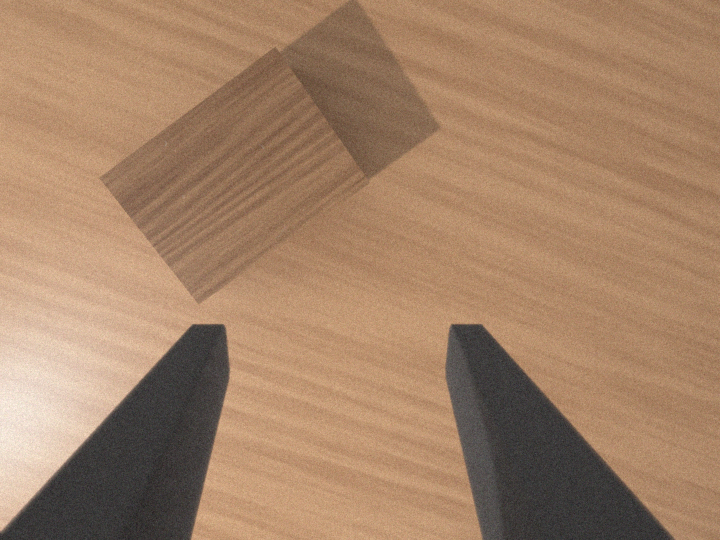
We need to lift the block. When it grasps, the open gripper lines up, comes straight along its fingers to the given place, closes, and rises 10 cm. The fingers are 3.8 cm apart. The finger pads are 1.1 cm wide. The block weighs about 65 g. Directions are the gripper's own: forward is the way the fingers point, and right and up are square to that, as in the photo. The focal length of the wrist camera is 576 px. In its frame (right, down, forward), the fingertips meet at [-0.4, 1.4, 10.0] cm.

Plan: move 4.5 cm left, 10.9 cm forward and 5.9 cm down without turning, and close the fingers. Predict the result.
The fingers miss it, and close on air.

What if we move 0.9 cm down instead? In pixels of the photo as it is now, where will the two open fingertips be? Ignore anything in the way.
[234, 393] and [445, 392]

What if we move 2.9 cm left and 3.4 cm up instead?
[11, 149] and [274, 152]

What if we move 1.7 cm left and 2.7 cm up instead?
[99, 200] and [350, 202]

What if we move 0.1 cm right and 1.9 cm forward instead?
[249, 298] and [436, 298]

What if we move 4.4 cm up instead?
[203, 86] and [472, 90]

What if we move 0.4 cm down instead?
[229, 369] and [445, 369]

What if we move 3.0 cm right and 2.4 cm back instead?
[419, 444] and [690, 442]
